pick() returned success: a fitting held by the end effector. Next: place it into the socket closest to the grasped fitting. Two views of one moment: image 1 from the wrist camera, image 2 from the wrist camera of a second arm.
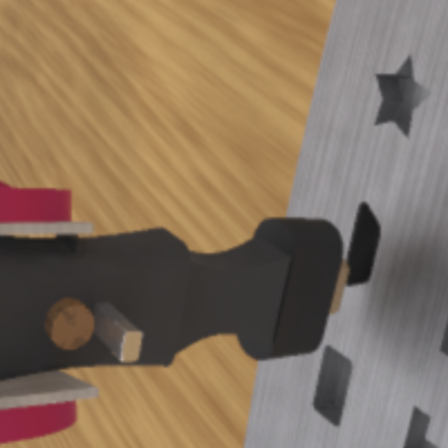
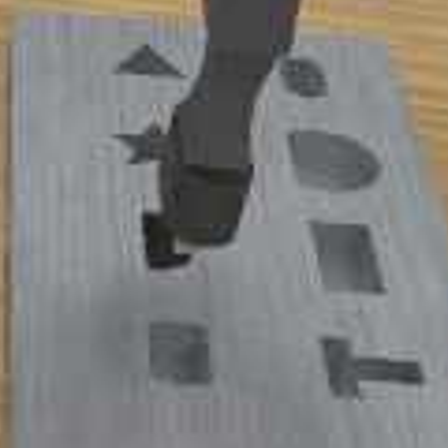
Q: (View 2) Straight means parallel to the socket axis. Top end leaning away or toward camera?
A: away

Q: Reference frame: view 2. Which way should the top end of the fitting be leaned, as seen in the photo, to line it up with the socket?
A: Left

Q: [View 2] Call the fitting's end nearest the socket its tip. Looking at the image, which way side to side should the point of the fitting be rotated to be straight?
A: Right

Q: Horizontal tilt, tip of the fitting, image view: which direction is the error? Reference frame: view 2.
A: Left

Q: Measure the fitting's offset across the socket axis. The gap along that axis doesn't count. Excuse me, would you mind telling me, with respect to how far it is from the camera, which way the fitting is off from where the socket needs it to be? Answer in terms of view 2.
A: Too near the camera

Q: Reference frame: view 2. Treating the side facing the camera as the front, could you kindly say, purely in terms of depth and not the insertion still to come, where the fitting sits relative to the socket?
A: In front of it

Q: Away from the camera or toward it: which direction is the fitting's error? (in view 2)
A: Toward the camera.

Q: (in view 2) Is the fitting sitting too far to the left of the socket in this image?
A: No

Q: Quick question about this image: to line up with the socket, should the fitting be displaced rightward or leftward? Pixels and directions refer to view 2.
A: It should be displaced leftward.
